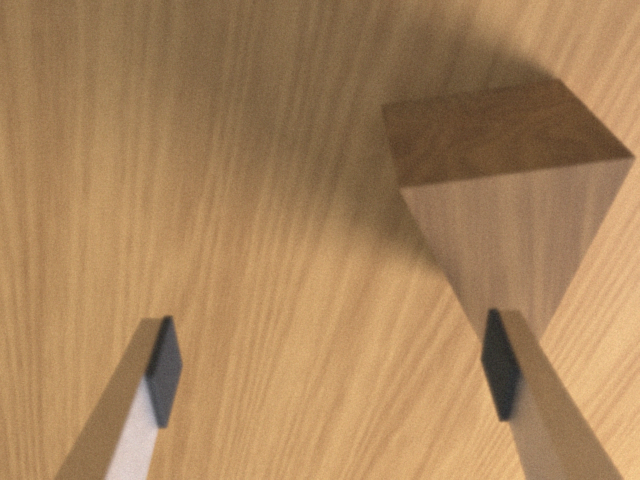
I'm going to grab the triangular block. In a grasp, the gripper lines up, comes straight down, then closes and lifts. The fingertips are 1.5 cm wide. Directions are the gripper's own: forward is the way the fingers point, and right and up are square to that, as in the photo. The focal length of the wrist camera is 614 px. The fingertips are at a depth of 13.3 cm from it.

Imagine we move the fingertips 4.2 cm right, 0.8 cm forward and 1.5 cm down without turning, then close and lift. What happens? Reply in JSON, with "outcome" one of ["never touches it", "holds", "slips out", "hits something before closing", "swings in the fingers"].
{"outcome": "holds"}

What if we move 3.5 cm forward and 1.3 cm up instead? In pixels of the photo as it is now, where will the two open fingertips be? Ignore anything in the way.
[196, 207] and [459, 200]

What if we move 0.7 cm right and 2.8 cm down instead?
[223, 424] and [497, 418]

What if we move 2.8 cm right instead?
[306, 337] and [612, 330]

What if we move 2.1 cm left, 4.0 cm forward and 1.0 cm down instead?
[135, 271] and [370, 265]
